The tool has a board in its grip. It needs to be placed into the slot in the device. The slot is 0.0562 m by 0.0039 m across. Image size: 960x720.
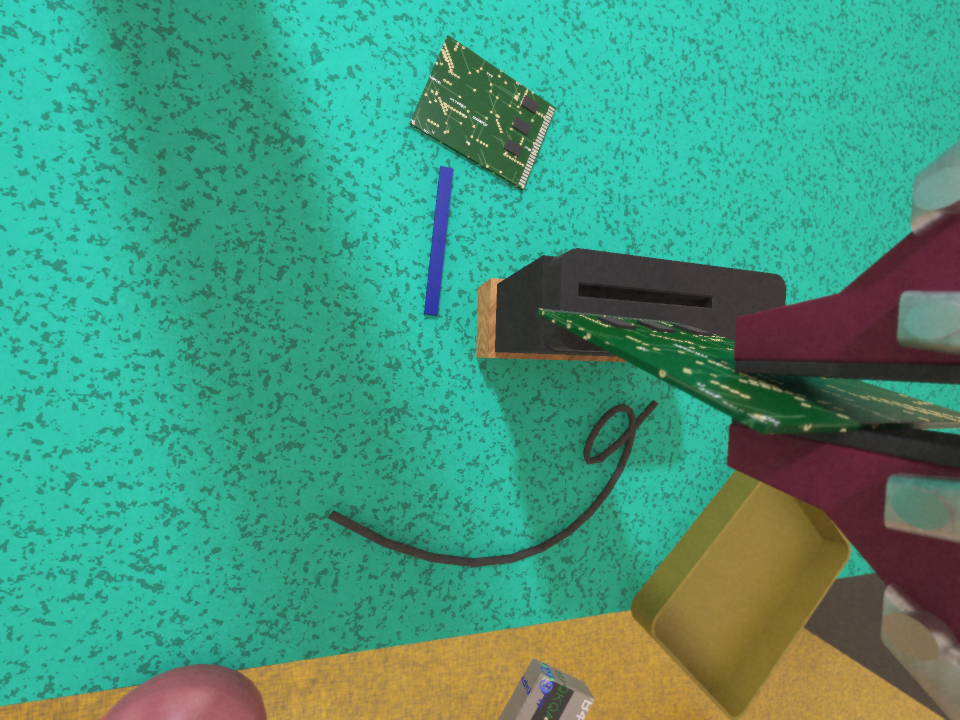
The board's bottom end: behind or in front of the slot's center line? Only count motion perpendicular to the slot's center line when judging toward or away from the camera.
In front
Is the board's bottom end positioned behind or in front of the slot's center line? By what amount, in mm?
In front, 19 mm
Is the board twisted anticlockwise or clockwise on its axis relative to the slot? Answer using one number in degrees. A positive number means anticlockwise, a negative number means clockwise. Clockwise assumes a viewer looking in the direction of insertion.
-1.3
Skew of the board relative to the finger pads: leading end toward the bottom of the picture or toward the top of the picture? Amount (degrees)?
Up, 19.1°
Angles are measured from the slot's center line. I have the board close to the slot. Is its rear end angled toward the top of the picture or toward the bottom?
Bottom
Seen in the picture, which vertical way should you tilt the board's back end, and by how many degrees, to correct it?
Up, 19.1°
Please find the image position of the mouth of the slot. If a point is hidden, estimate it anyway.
[650, 296]
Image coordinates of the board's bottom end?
[610, 317]
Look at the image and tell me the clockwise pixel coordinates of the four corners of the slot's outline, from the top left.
[579, 284], [713, 297], [713, 307], [579, 295]
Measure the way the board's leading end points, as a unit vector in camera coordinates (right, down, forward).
[-0.28, -0.36, 0.89]
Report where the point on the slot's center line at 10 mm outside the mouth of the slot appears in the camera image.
[673, 291]
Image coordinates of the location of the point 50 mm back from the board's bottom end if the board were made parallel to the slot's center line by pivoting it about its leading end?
[774, 291]
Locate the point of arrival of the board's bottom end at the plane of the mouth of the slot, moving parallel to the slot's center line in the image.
[605, 318]
